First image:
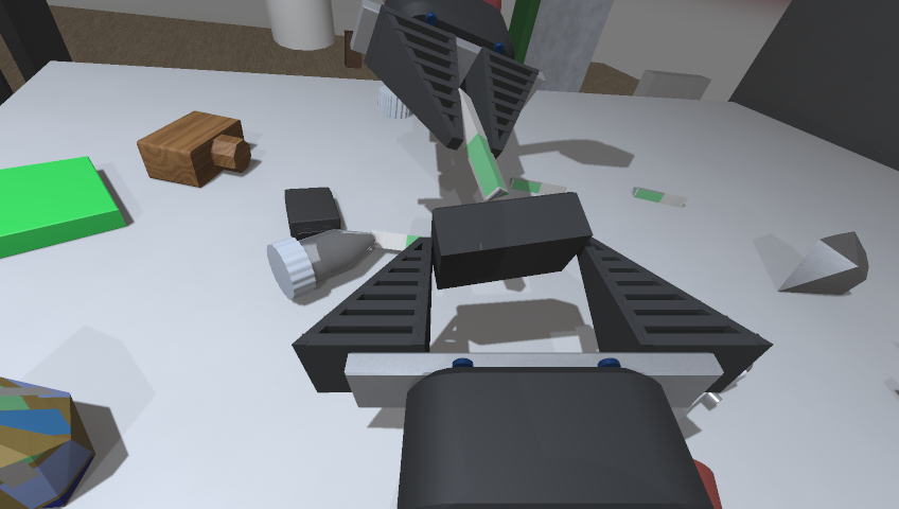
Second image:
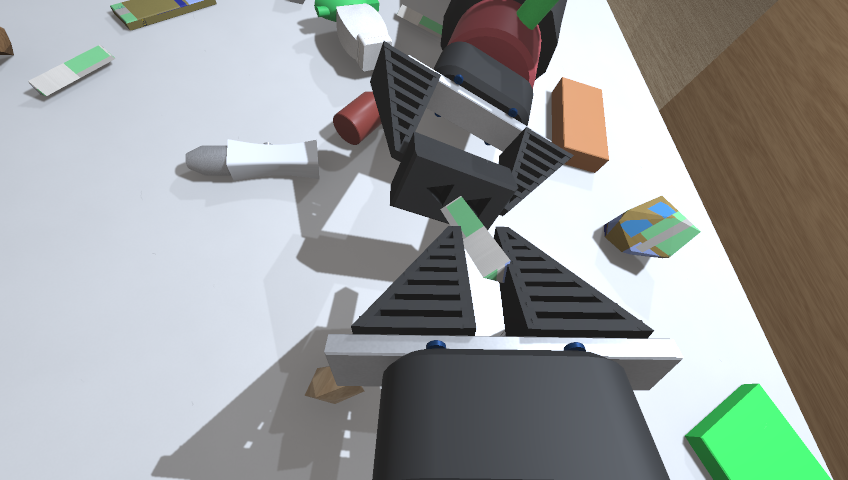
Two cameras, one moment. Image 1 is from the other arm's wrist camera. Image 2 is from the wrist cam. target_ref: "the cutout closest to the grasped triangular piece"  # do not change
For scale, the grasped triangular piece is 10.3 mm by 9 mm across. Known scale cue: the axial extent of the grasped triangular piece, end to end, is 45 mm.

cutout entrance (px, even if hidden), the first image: (514, 217)
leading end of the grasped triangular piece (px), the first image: (498, 195)
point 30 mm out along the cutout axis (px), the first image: (496, 154)
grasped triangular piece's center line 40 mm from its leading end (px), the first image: (463, 107)
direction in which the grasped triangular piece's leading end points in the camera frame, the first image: [0.33, 0.92, -0.21]
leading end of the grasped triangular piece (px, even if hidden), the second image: (453, 206)
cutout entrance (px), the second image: (441, 192)
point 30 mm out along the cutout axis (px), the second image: (447, 237)
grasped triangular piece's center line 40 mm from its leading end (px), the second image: (493, 264)
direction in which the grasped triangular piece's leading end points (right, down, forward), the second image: [-0.27, -0.56, 0.78]
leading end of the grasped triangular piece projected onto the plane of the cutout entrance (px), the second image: (451, 193)
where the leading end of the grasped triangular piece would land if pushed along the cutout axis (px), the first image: (504, 216)

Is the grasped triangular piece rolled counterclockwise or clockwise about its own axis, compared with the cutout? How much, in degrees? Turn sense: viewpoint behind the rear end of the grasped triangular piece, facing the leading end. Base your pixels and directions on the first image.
counterclockwise, 23°

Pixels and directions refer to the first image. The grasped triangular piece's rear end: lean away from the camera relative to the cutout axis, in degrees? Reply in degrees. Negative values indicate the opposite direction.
-14

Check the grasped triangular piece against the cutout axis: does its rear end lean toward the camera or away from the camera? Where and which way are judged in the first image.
toward

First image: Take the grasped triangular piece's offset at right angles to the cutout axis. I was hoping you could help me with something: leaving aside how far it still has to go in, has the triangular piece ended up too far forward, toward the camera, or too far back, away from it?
forward

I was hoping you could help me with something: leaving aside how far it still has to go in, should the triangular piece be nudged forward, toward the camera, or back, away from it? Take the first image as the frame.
back

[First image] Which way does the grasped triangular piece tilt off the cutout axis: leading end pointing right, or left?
right

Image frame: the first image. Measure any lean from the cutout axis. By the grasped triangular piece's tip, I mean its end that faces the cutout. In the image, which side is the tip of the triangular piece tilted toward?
Right

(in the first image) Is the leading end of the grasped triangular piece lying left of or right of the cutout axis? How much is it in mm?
left, 3.7 mm
